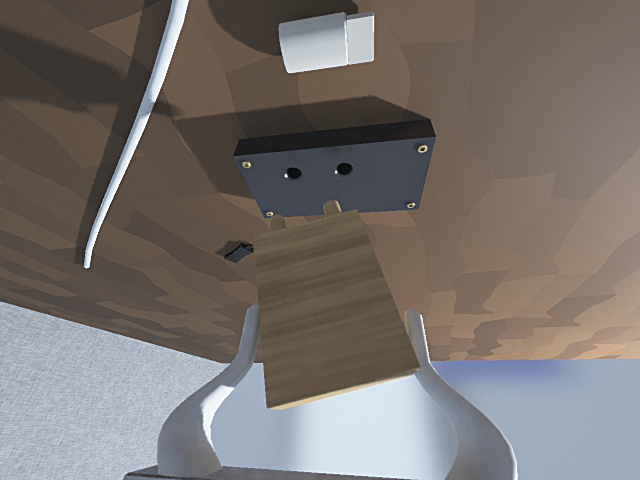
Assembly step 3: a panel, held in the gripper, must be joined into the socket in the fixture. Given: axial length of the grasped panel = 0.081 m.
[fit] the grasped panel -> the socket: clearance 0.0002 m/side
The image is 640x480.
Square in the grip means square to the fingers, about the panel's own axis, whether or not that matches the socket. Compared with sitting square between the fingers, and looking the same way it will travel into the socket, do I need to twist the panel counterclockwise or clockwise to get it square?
clockwise
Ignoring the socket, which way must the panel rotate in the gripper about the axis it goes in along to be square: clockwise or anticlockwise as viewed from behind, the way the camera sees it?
clockwise
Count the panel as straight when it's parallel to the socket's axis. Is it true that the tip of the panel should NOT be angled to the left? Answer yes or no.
yes
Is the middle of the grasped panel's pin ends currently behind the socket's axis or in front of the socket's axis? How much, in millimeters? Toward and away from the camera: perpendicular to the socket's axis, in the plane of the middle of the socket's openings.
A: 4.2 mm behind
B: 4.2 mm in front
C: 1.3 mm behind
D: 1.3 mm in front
A
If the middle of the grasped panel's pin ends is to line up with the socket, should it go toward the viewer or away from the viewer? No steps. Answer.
Toward
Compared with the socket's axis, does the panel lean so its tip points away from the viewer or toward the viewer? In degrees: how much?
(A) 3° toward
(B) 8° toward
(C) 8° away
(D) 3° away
D
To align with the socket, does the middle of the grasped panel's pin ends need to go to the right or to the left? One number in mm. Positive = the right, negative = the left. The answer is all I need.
+5.9
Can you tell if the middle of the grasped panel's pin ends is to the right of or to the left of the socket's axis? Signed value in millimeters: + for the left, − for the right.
+5.9
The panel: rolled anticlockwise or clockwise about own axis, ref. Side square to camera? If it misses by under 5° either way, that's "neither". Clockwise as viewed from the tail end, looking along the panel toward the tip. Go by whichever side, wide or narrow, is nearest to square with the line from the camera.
neither
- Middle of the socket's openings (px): x=318, y=172
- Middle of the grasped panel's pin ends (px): x=303, y=212
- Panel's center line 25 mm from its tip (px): x=313, y=252
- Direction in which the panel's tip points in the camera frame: [-0.21, -0.79, 0.58]
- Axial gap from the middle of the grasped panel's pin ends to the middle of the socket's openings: 26.0 mm
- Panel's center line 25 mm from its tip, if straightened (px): x=299, y=254
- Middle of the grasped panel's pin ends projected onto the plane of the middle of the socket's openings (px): x=307, y=176
